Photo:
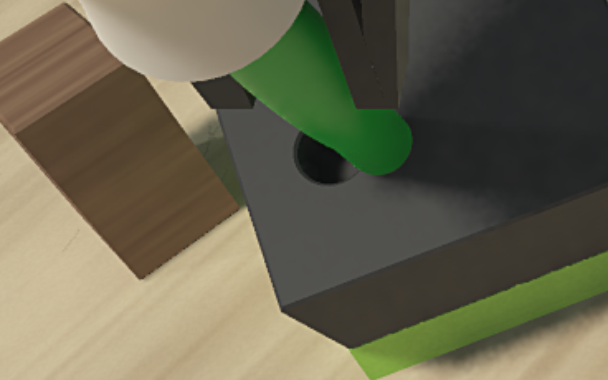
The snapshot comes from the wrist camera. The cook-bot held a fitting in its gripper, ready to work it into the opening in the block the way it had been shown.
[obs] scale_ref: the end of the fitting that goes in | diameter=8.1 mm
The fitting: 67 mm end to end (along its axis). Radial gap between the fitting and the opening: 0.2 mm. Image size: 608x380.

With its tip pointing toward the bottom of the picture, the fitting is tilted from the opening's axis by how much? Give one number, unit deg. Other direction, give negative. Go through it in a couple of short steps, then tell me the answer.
Tip at [381, 145]
30 mm back along its center line: [274, 43]
If it were straight, that would be at [288, 41]
The difference has a component of 1.5 px toward the bottom of the picture
At about 9.63 px/mm, that's 1.5 / 9.63 = 0.2 mm
Its rear end leans asin(0.2 / 30) = 0° that way
Answer: 0
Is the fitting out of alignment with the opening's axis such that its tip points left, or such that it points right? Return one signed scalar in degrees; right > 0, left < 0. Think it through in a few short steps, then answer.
Tip at [381, 145]
30 mm back along its center line: [274, 43]
If it were straight, that would be at [288, 41]
The difference has a component of 13.7 px left
At about 10.11 px/mm, that's 13.7 / 10.11 = 1.4 mm
Its rear end leans asin(1.4 / 30) = 3° that way, so its tip points right
Answer: 3
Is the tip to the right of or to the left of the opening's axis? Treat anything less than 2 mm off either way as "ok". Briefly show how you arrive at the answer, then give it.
Tip at [381, 145], opening at [330, 149]
Gap along the axis ≈ 0.3 mm
Pushed straight in, it lands at [382, 146]
Its miss has a component of 51.7 px right
Scale that way ≈ 8.15 px/mm
Offset = 51.7 / 8.15 = 6.3 mm
Answer: right
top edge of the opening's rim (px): [332, 116]
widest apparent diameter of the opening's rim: 70 px
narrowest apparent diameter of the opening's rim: 64 px
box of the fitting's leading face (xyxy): [352, 117, 410, 173]
